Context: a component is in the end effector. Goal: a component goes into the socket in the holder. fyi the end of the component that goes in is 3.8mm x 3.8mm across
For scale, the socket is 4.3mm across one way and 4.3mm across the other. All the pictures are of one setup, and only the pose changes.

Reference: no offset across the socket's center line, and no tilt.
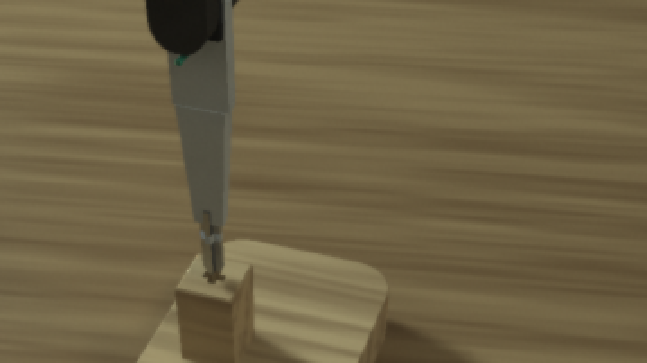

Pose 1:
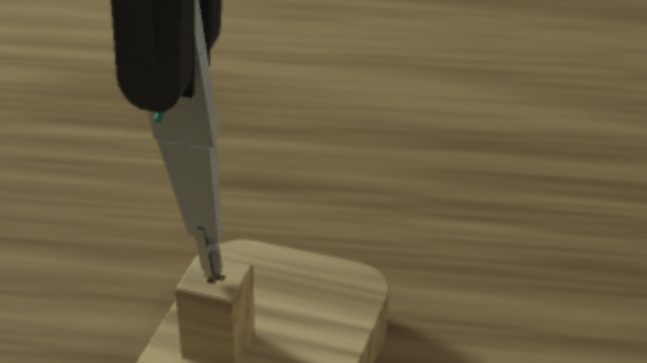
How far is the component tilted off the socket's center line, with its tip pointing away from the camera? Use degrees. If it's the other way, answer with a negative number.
13

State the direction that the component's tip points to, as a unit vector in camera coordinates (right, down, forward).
[0.11, 0.50, 0.86]

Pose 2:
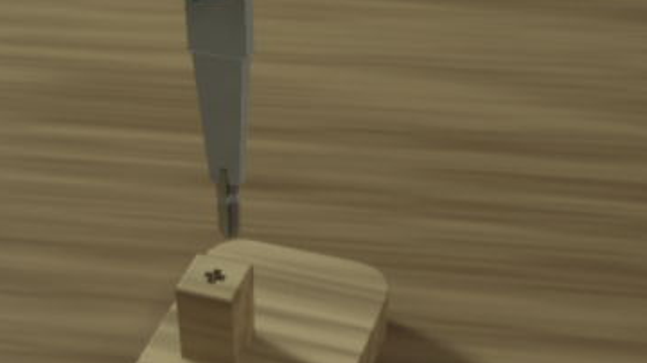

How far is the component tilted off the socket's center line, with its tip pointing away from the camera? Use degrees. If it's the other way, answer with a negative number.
-4

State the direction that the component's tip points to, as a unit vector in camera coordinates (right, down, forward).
[0.05, 0.73, 0.68]

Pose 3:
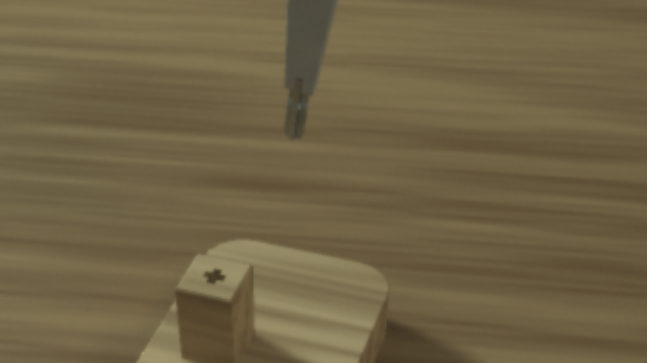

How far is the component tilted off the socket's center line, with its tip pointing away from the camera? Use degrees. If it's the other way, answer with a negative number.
6

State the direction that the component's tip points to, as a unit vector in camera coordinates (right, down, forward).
[-0.07, 0.60, 0.80]

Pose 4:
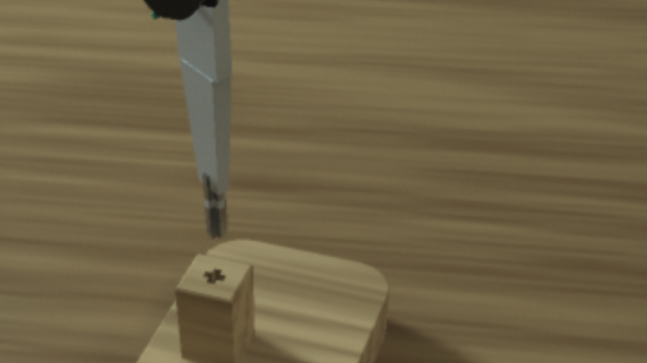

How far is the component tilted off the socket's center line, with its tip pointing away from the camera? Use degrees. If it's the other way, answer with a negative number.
3

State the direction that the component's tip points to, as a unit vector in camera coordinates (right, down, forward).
[0.05, 0.64, 0.77]
